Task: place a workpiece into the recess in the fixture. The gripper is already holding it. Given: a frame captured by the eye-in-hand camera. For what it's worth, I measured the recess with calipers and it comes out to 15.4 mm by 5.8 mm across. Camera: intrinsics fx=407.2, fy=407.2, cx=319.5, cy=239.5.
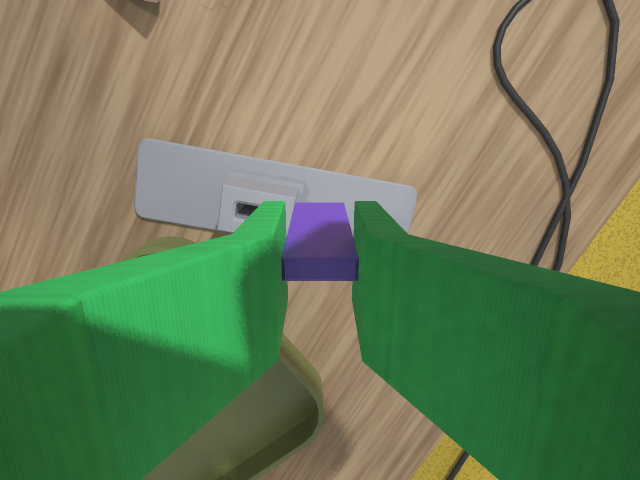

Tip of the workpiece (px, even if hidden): (319, 209)
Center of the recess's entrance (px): (255, 214)
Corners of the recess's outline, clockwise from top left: (235, 203), (277, 210), (275, 225), (234, 218)
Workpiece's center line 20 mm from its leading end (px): (319, 229)
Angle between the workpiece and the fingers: 0.2 degrees
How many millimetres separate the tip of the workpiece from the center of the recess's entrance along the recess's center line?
Can't tell exactly when looking along the axis: about 24 to 41 mm. A look from the side would settle it.
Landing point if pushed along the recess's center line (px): (319, 193)
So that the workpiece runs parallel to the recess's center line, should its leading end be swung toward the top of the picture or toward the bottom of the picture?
Down
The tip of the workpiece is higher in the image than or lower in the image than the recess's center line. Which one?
Higher
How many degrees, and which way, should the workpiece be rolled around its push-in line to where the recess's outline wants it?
10.2° clockwise.
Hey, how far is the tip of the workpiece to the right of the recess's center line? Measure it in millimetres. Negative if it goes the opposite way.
23.3
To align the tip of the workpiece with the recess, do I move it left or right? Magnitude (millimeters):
23.3 mm left
